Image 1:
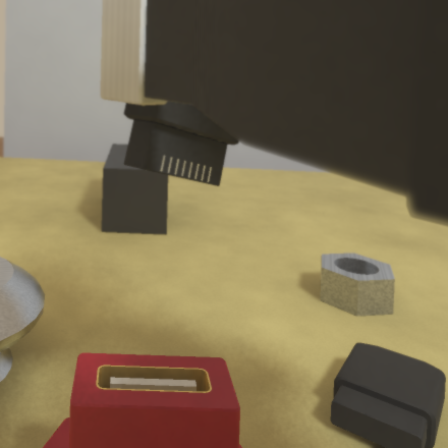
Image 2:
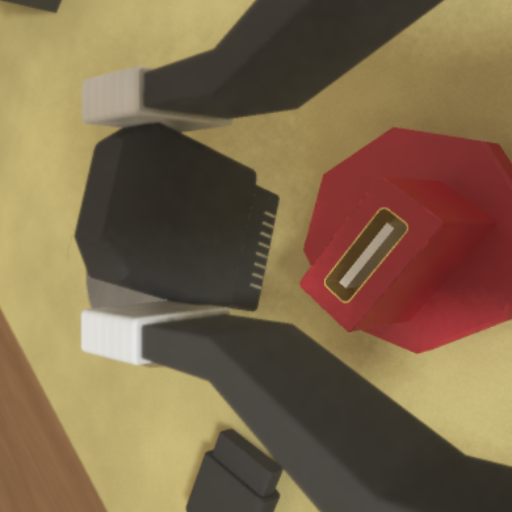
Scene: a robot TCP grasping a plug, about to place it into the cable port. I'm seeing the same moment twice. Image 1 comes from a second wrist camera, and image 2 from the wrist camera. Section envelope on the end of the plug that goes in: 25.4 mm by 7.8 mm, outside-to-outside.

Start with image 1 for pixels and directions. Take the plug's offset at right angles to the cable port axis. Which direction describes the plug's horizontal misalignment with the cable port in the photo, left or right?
Right
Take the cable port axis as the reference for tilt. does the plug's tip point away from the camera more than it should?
no
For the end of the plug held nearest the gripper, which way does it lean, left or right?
right
